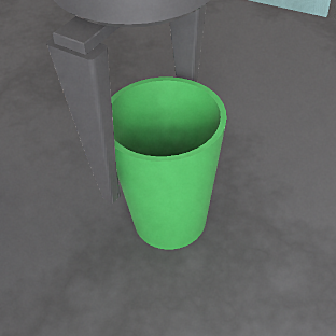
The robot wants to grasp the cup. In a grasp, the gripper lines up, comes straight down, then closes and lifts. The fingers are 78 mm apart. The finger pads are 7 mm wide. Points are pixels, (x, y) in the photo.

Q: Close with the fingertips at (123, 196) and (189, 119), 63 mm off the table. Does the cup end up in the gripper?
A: Yes
